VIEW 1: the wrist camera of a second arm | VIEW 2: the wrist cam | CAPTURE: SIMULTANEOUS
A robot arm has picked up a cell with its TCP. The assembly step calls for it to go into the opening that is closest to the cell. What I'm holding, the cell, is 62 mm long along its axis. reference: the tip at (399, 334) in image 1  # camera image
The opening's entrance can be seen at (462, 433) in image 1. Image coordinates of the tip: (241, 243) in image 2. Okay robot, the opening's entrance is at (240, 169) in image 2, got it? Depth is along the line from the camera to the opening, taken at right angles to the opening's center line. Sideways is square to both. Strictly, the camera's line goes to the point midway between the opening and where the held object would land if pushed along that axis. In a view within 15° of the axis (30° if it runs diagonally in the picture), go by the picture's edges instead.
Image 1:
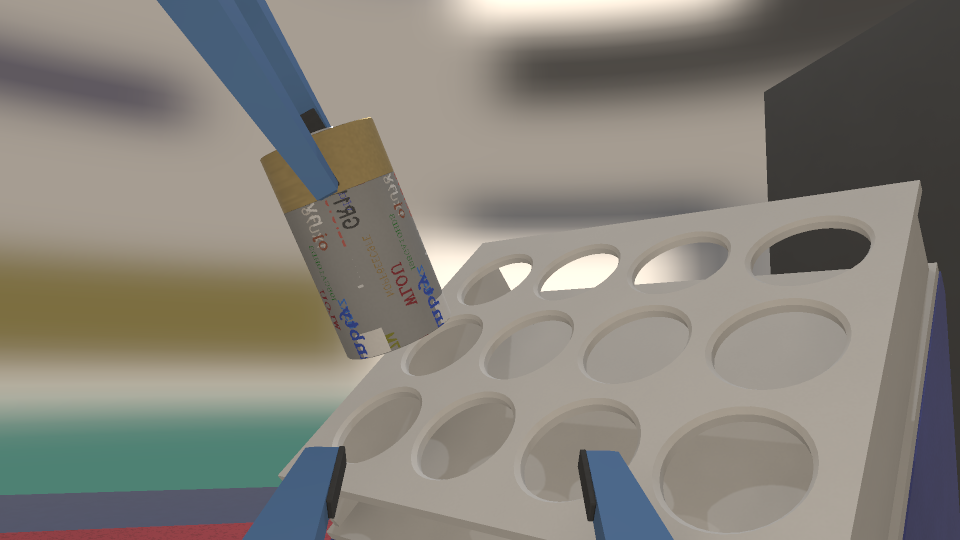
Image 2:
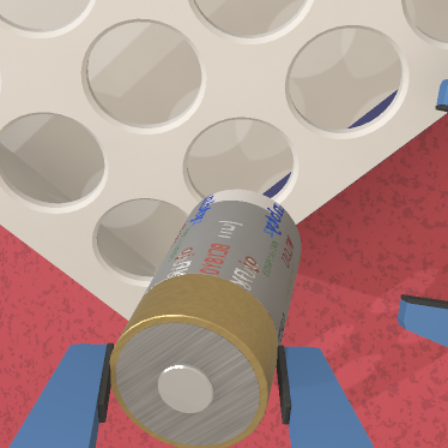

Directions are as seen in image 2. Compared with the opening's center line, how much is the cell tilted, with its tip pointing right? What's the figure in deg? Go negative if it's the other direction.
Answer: 12
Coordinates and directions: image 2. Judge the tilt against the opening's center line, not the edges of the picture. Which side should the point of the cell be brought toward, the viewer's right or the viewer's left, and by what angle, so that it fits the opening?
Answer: The viewer's left, 12°
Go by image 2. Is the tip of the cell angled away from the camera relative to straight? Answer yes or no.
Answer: yes
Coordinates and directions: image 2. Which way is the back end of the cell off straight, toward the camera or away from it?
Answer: Toward the camera, by 9°.
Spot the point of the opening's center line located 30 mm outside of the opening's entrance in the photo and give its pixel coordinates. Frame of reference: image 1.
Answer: (416, 363)
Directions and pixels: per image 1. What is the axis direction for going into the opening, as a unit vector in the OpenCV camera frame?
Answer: [0.45, 0.79, 0.42]
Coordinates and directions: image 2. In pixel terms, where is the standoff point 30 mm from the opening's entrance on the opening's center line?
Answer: (244, 222)
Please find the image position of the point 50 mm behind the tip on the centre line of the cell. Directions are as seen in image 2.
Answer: (199, 353)
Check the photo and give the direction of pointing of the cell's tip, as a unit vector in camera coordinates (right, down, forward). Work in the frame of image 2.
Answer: [0.21, -0.37, 0.91]
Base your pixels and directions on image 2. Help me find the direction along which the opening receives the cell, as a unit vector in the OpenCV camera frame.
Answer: [-0.01, -0.50, 0.86]
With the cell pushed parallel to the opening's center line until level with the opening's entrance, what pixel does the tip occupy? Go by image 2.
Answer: (236, 168)
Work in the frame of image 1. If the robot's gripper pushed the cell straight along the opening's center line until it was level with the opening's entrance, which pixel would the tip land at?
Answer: (463, 430)
